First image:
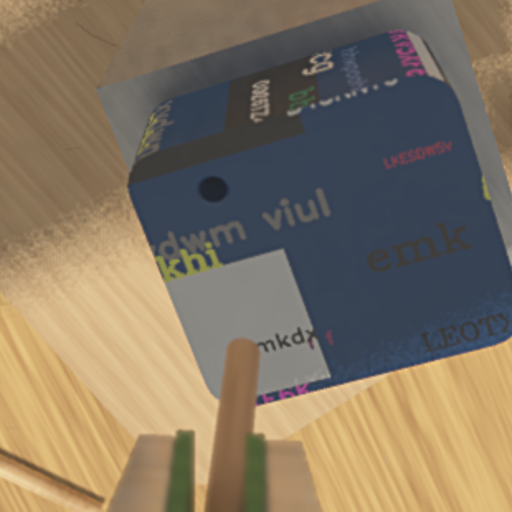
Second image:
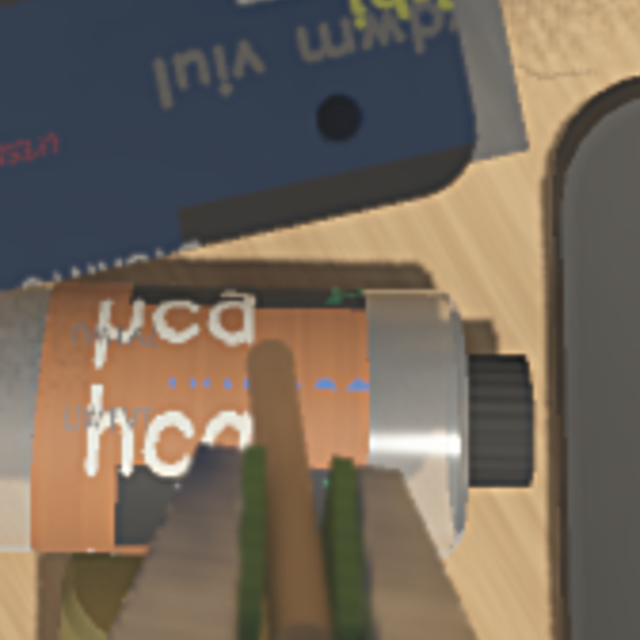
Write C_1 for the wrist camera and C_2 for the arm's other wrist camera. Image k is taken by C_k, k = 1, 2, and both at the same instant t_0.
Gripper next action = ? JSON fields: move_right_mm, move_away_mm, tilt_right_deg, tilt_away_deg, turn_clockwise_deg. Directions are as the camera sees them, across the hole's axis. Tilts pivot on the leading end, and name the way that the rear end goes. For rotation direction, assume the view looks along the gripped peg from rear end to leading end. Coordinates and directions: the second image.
{"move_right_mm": 7.7, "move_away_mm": -3.3, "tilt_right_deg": -3, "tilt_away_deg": 1, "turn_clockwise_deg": 0}
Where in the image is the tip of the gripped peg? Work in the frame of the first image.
[243, 352]
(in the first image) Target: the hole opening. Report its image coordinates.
[213, 191]
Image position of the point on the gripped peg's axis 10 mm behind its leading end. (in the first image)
[234, 426]
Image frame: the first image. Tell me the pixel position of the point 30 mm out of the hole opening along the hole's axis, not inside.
[195, 311]
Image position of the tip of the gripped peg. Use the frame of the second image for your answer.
[270, 363]
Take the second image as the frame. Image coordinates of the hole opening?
[338, 119]
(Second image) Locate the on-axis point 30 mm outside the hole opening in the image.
[352, 247]
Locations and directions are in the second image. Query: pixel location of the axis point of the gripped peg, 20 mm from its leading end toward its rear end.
[285, 502]
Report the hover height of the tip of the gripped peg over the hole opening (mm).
42.5
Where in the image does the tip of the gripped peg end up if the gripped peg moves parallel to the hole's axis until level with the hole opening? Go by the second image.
[268, 156]
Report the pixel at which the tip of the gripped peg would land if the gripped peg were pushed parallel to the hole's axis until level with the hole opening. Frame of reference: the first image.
[252, 167]
